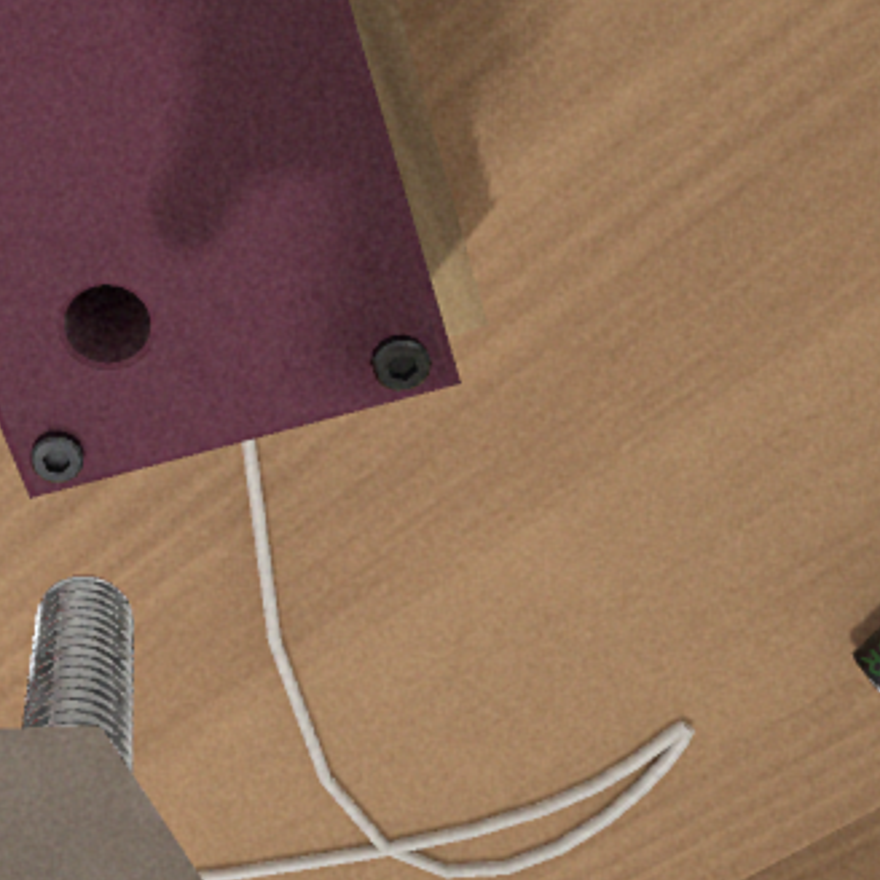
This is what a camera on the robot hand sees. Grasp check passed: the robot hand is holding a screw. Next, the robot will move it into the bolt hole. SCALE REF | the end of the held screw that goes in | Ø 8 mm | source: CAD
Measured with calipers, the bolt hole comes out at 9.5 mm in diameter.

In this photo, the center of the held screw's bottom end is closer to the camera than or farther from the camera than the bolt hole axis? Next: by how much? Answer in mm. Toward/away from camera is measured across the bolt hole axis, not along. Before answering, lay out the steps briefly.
Tip at (85, 616), bolt hole at (107, 326)
Gap along the axis ≈ 43.2 mm
Pushed straight in, it lands at (100, 367)
Its miss has a component of 41.4 px farther from the camera
Scale that way ≈ 8.19 px/mm
Offset = 41.4 / 8.19 = 5.1 mm
=> Farther, 5.1 mm
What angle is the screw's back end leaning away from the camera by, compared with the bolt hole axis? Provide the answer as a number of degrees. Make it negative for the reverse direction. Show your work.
Tip at (85, 616)
10 mm back along its center line: (80, 690)
If it were straight, that would be at (79, 702)
The difference has a component of 11.2 px closer to the camera
At about 10.87 px/mm, that's 11.2 / 10.87 = 1.0 mm
Its back end leans asin(1.0 / 10) = 6° that way, so its tip points farther from the camera
=> -6
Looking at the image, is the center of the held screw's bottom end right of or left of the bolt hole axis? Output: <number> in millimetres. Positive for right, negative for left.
-0.4
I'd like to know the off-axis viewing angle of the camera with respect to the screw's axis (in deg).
32°
